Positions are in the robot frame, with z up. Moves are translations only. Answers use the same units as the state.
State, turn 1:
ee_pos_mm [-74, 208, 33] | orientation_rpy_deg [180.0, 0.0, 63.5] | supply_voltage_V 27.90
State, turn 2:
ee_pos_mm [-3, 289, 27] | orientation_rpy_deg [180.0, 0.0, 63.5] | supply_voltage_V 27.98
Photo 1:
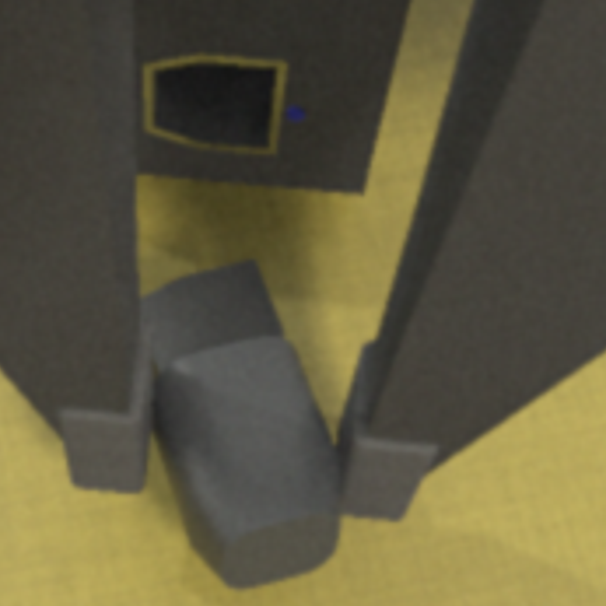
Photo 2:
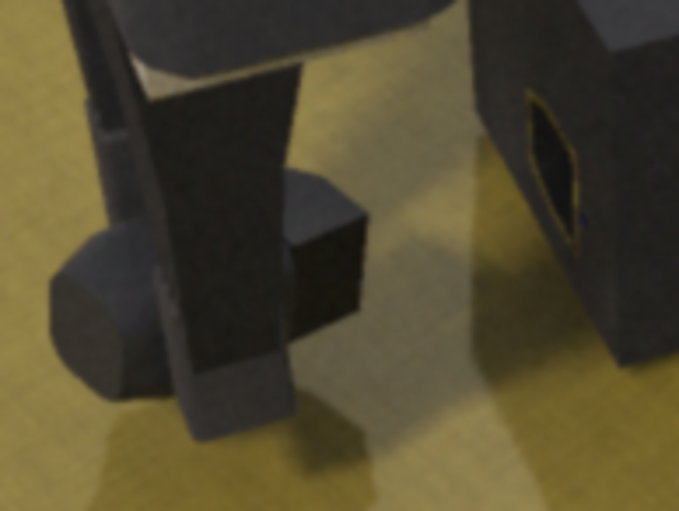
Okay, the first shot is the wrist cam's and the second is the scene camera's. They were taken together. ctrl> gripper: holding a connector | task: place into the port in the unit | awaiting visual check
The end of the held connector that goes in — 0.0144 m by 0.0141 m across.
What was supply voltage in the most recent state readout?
27.98 V
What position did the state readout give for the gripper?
[-3, 289, 27]
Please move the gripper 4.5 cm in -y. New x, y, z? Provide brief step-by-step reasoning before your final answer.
Now at [-3, 289, 27]
Move by [0, -45, 0]
x: -3 + 0 = -3
y: 289 - 45 = 244
z: 27 + 0 = 27
Final answer: [-3, 244, 27]
